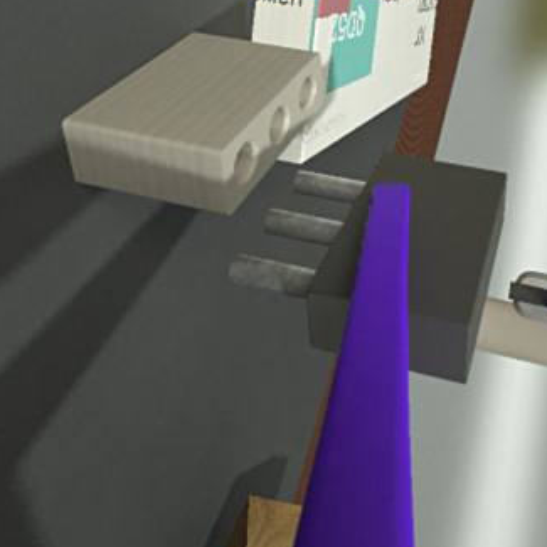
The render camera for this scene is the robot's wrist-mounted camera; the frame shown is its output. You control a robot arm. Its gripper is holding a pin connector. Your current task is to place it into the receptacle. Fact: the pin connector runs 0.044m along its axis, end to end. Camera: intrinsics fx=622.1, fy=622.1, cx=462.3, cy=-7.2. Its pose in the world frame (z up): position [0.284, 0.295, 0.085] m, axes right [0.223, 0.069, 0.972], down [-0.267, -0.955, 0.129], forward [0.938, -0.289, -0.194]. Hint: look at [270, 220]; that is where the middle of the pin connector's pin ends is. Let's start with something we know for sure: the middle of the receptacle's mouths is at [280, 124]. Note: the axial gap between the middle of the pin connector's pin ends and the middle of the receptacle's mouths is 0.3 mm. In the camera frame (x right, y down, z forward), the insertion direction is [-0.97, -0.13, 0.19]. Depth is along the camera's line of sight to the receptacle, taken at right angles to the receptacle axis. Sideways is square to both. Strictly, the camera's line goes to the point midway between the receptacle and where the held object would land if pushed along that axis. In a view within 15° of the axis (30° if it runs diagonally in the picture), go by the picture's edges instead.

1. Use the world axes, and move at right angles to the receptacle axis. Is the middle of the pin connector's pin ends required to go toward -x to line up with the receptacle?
No
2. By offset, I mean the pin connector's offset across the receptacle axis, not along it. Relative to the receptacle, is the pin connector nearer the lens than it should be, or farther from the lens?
Farther
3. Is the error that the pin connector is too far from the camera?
Yes
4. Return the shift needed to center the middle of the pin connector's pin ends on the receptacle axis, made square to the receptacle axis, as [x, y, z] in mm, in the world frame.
[5.1, 18.3, 0.0]
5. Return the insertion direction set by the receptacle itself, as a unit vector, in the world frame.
[0.00, 0.00, -1.00]
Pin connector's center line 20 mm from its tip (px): [367, 240]
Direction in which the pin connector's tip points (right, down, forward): [-0.98, -0.12, 0.19]
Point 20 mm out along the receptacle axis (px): [377, 142]
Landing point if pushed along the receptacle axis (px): [268, 220]
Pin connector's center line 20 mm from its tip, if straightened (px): [366, 242]
